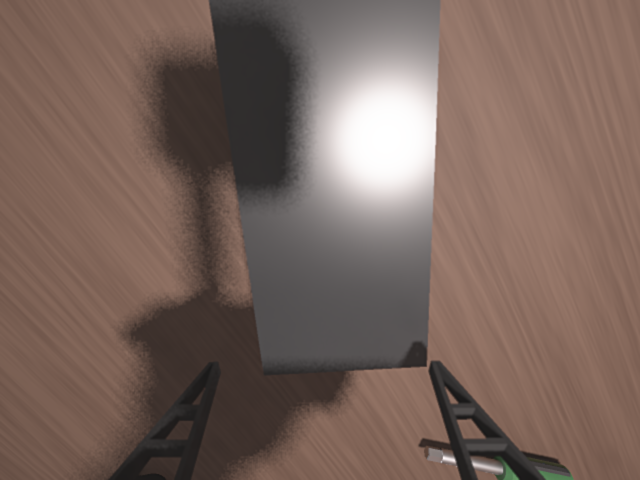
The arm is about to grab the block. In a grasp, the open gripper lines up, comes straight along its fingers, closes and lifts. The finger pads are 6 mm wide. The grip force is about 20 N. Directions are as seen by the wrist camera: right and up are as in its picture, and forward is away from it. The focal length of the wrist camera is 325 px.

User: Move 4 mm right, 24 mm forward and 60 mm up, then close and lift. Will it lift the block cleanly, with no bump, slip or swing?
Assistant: Yes.
